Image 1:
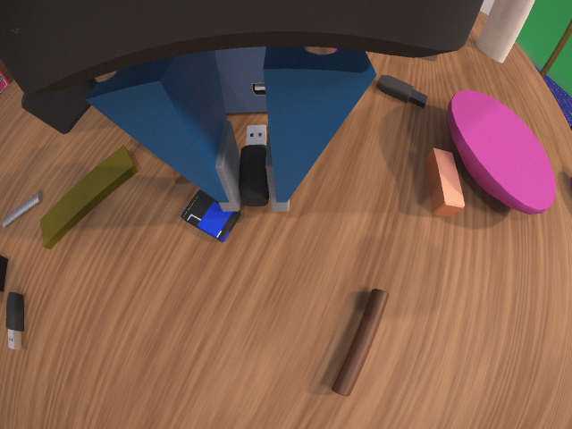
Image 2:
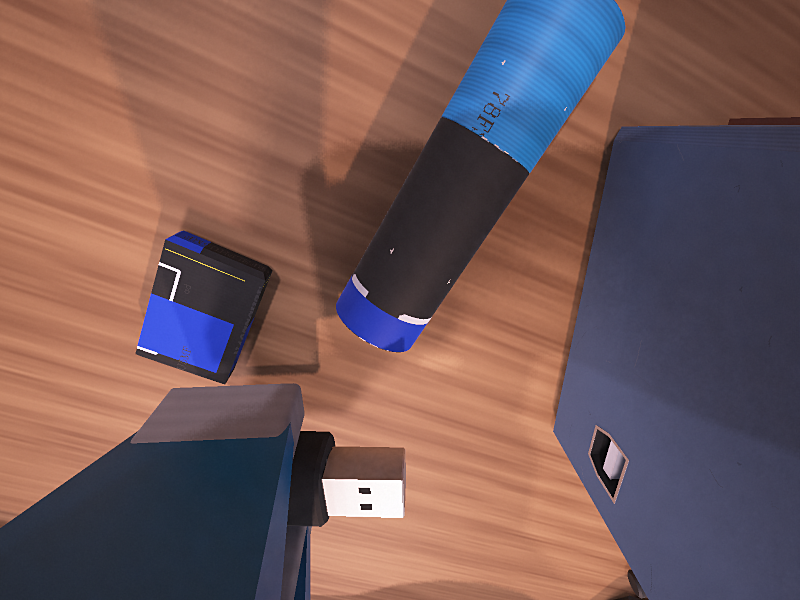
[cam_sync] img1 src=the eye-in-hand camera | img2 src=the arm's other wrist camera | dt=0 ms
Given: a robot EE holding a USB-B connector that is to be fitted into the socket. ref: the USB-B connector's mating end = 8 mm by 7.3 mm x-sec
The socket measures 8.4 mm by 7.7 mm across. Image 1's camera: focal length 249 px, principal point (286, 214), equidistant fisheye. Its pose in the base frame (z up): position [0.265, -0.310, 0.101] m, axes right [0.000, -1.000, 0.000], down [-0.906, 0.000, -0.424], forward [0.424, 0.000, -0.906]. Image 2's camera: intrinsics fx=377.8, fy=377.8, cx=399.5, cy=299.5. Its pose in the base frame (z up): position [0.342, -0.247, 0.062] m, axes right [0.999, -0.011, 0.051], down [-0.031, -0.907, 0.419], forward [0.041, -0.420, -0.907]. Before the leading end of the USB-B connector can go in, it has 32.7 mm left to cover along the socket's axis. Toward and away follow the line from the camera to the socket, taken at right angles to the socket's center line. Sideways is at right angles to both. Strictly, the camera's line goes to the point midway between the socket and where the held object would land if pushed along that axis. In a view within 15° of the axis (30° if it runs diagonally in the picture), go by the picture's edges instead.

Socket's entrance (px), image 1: (260, 89)
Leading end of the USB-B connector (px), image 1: (257, 129)
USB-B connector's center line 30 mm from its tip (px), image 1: (254, 190)
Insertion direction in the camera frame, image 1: [0.00, -0.91, 0.42]
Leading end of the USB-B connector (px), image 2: (404, 478)
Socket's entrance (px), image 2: (605, 459)
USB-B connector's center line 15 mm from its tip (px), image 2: (310, 476)
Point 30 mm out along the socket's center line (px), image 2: (421, 469)
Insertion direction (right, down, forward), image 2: [1.00, -0.03, 0.04]
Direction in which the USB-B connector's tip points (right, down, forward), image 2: [1.00, -0.01, -0.06]
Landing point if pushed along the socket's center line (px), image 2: (608, 468)
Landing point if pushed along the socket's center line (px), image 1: (261, 87)
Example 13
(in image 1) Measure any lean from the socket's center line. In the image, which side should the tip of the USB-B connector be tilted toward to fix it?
Right
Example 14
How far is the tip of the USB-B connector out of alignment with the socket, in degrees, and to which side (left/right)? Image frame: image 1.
2 degrees, left
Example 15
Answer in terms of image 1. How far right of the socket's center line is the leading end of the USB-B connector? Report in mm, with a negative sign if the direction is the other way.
1
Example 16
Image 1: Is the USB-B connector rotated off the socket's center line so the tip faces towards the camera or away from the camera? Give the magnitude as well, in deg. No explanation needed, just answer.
Towards, 6°
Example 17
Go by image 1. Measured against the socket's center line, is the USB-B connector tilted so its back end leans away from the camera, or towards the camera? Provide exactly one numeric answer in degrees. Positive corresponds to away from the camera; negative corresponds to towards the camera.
6
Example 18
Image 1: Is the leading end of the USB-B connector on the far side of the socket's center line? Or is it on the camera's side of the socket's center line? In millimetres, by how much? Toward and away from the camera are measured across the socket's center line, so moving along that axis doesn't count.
Camera's side, 1 mm
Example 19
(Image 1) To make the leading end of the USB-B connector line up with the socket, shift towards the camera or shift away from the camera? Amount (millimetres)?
Away, 1 mm
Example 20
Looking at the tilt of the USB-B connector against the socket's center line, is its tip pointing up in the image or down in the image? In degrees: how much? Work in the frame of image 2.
Down, 4°
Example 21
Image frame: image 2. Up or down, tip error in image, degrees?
Down 4°
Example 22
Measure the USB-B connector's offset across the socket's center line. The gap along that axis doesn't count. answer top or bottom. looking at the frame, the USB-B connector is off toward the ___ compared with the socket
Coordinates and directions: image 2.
bottom
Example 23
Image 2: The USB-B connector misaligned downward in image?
Yes
